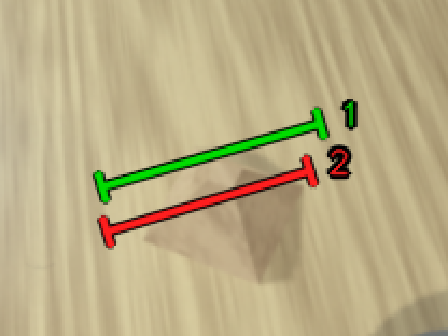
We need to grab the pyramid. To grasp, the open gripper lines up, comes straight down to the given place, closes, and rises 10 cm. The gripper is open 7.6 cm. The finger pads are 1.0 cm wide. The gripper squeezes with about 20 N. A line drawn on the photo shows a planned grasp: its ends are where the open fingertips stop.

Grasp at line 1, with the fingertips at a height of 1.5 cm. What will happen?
It slips out of the fingers as they lift.
